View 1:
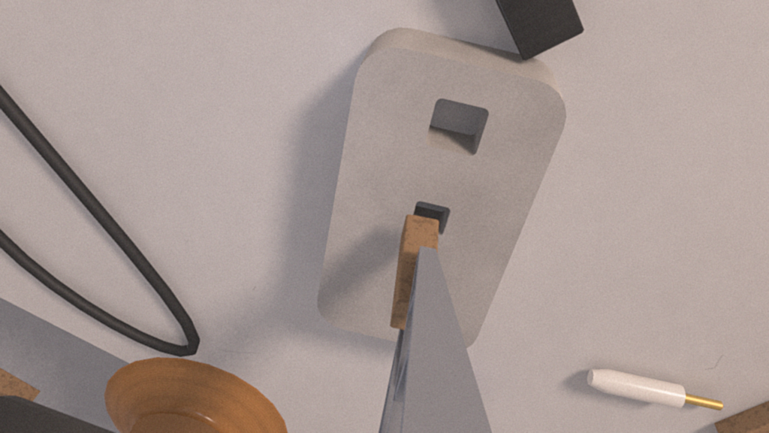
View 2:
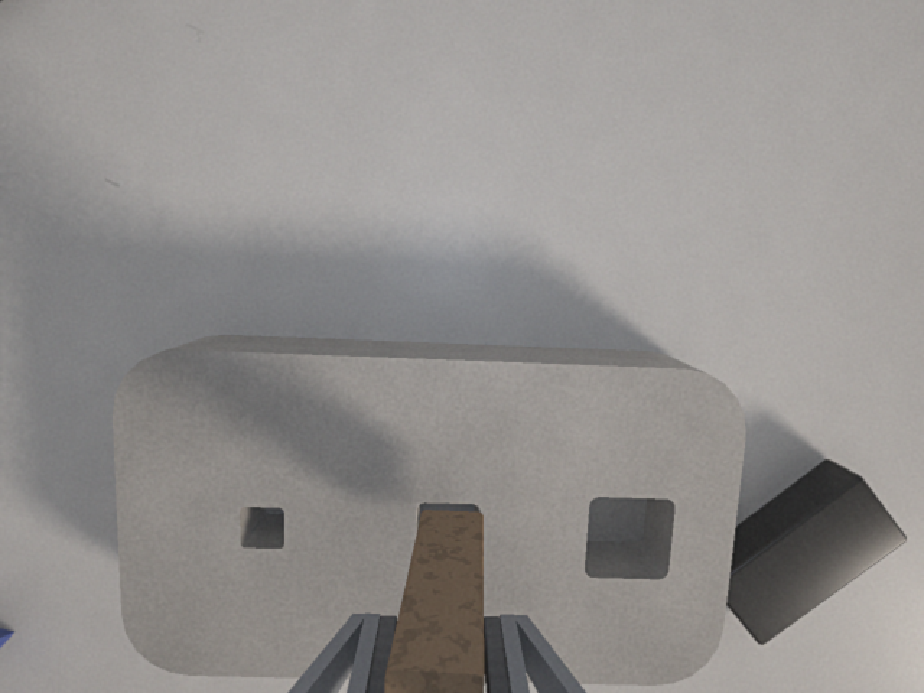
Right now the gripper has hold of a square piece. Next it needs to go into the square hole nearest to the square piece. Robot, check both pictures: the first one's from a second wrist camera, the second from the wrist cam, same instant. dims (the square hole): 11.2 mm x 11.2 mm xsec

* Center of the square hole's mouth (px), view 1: (429,218)
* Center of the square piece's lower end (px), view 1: (419,229)
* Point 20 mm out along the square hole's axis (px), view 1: (425,255)
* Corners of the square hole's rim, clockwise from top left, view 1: (416,200), (450,208), (442,236), (409,228)
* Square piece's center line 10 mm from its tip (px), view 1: (417,250)
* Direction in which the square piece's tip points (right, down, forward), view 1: [0.10, -0.60, 0.79]
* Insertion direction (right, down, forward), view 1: [0.13, -0.55, 0.83]
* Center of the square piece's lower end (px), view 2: (451,539)
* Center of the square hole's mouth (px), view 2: (447,533)
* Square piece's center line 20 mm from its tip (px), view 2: (444,614)
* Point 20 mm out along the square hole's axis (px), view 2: (447,594)
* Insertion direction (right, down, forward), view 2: [-0.02, -0.15, 0.99]
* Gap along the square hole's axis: 8 mm
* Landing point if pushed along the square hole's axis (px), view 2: (451,518)
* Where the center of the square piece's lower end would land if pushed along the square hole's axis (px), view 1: (421,215)

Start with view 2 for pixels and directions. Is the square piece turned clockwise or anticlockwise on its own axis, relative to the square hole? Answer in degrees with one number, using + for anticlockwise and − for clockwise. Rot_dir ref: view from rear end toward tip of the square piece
1

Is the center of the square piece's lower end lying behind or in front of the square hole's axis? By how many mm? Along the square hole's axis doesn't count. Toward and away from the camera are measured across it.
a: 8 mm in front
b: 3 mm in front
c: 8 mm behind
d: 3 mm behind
b

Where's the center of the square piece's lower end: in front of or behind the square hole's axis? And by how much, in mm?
3 mm in front

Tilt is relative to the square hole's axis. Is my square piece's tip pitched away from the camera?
No.

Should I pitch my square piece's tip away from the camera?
Yes.

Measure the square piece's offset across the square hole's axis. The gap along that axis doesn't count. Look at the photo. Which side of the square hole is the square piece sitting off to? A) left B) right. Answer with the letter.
B

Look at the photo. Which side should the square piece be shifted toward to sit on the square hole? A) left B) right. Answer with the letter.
A

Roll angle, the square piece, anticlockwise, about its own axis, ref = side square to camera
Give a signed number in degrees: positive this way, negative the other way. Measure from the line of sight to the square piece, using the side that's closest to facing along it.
4

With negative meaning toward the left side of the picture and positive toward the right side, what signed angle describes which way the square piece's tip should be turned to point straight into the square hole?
-3°

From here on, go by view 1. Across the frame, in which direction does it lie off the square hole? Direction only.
left

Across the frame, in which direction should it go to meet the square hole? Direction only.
right
